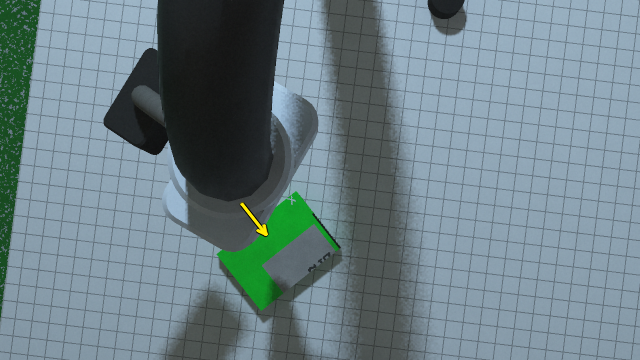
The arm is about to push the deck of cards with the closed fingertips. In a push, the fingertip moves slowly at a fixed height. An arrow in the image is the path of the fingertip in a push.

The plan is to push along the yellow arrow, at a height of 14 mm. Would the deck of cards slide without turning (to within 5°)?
Yes
